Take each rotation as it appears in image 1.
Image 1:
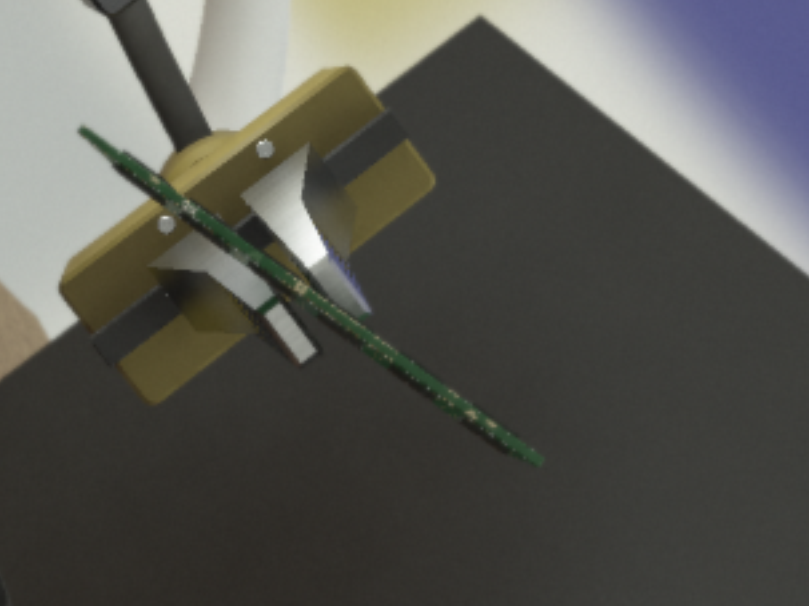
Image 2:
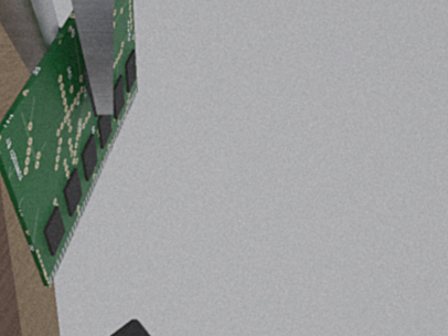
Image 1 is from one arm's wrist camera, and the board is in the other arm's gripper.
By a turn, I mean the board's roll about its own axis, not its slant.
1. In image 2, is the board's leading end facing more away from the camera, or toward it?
away

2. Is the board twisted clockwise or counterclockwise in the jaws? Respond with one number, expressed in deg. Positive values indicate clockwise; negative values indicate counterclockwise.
-17
